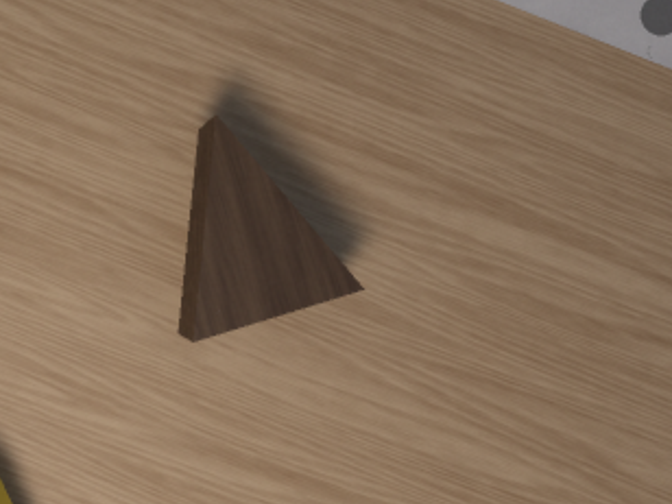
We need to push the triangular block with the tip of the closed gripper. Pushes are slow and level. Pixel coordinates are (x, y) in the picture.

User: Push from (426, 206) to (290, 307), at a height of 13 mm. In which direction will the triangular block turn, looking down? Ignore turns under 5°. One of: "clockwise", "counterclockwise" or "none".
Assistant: clockwise

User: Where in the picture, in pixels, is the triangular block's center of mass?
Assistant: (246, 249)

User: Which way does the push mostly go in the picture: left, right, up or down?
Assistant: left
